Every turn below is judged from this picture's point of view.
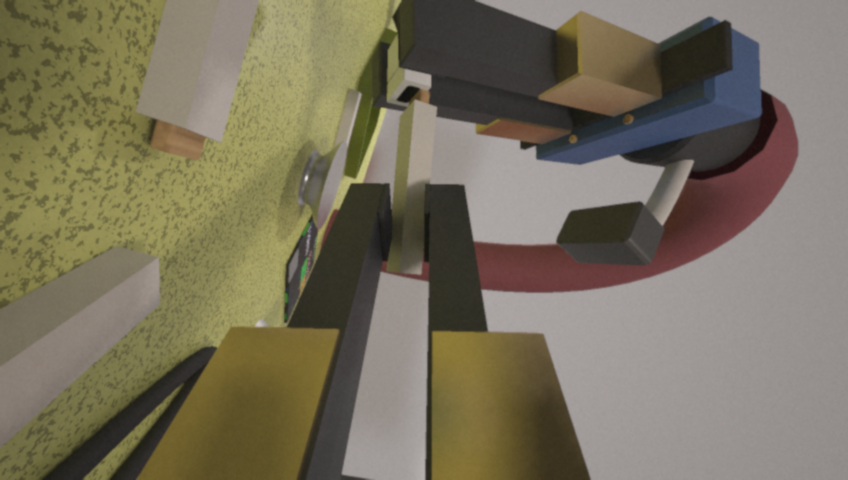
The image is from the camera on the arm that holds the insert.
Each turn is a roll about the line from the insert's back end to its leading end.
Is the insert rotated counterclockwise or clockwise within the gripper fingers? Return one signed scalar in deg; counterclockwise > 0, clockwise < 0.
-27
